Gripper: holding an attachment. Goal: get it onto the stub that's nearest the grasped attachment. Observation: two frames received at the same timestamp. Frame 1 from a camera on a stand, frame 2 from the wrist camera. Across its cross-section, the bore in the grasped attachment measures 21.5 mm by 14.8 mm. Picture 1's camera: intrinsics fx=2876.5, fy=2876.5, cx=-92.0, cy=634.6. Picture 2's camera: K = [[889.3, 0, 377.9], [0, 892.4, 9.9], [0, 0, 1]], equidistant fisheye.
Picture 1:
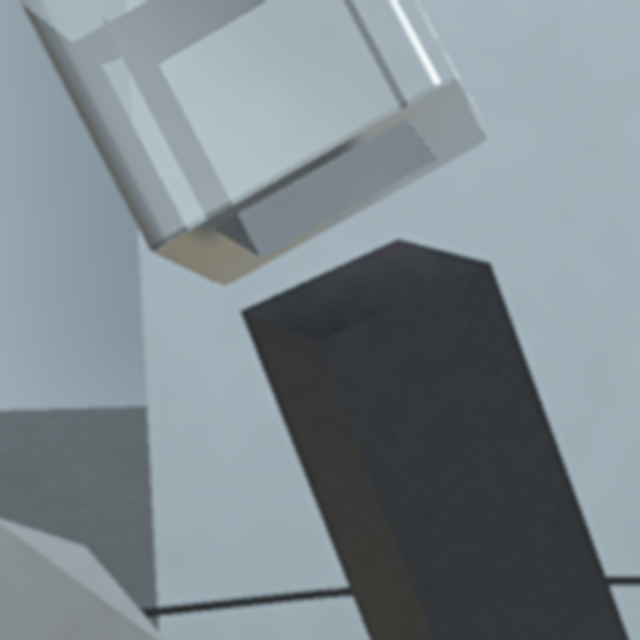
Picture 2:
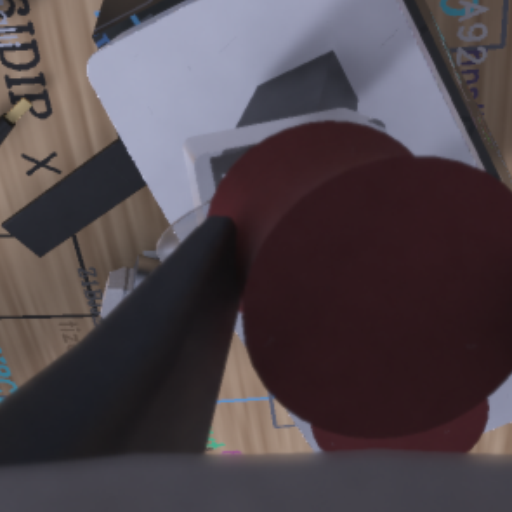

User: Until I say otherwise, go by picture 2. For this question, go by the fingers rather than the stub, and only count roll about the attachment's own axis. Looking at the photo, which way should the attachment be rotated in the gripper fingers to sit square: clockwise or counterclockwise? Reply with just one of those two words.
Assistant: clockwise
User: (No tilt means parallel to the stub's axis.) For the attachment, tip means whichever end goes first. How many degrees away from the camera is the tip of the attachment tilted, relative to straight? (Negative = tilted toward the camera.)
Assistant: 16°
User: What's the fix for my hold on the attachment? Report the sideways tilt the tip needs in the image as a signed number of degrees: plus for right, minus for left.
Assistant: 14°
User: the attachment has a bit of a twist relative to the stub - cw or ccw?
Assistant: cw
